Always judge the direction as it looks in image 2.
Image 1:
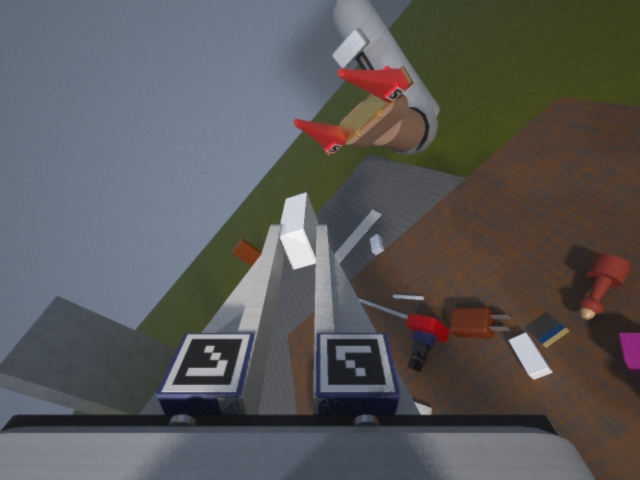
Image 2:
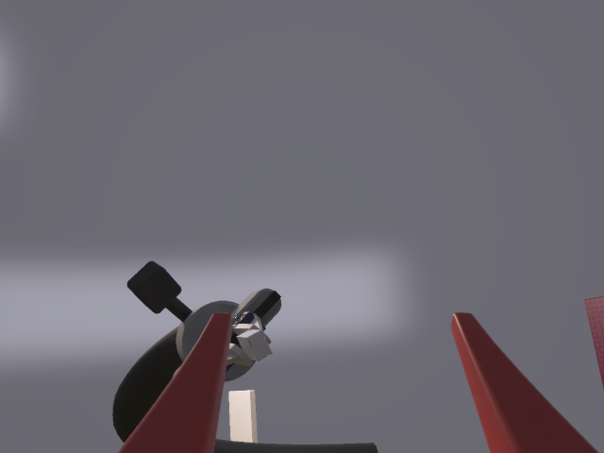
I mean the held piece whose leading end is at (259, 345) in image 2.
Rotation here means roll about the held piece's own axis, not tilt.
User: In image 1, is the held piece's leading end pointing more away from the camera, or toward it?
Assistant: away
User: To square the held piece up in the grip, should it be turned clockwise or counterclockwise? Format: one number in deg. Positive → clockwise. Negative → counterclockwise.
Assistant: -19
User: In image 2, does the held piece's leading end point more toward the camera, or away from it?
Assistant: toward
